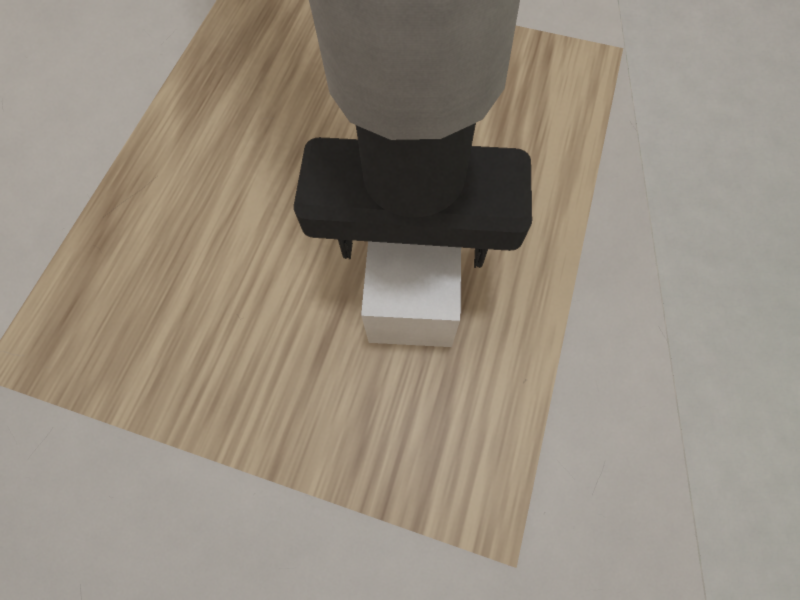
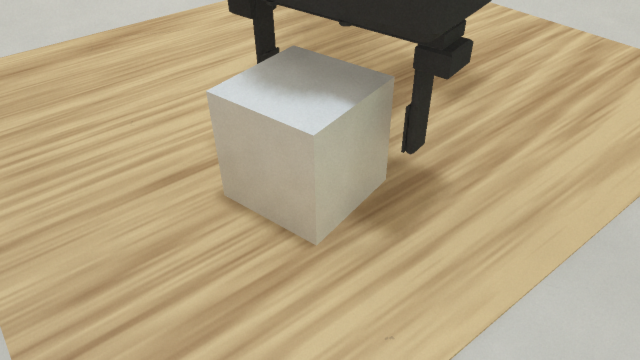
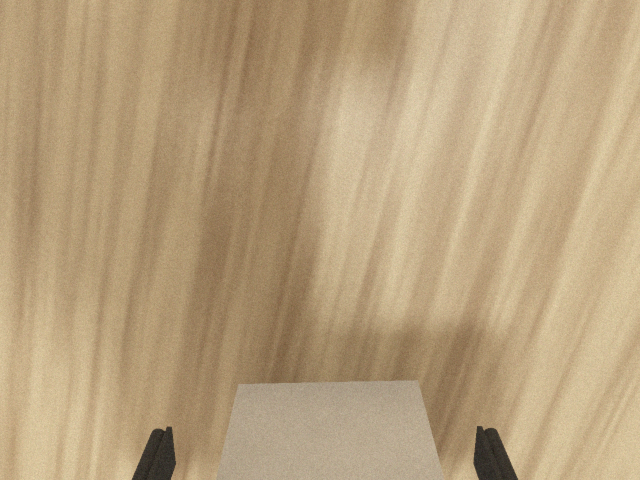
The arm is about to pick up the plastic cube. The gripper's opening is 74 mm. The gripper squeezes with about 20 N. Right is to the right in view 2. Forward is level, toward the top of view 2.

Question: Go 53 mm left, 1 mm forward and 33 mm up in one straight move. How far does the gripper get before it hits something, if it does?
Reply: About 16 mm
